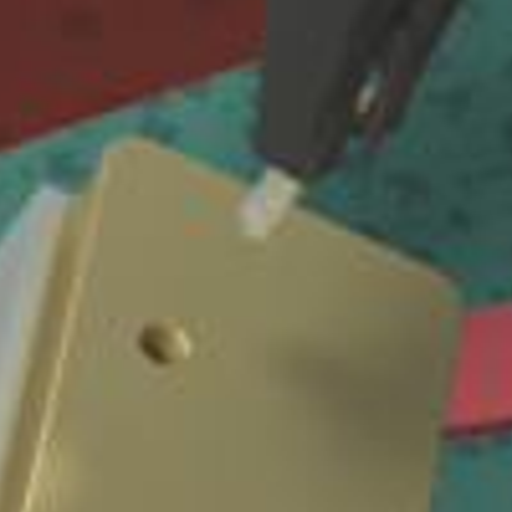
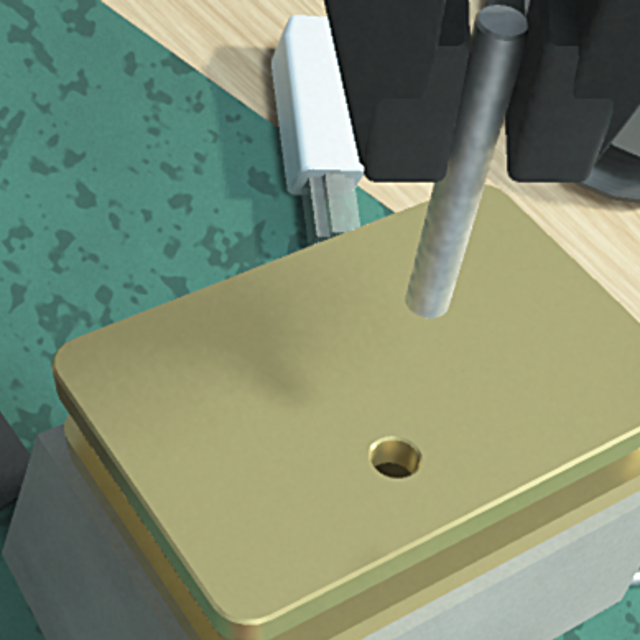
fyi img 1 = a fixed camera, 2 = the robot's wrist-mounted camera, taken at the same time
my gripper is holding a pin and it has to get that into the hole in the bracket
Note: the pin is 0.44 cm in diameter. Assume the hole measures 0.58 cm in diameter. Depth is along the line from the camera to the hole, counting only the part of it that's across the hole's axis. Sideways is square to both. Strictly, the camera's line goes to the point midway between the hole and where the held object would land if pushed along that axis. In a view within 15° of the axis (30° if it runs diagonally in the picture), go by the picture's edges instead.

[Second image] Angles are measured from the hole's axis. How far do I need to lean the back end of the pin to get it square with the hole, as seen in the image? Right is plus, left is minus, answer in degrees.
-3°
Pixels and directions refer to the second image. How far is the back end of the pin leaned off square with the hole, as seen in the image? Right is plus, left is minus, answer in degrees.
3°
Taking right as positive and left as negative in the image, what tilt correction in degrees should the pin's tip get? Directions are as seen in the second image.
3°
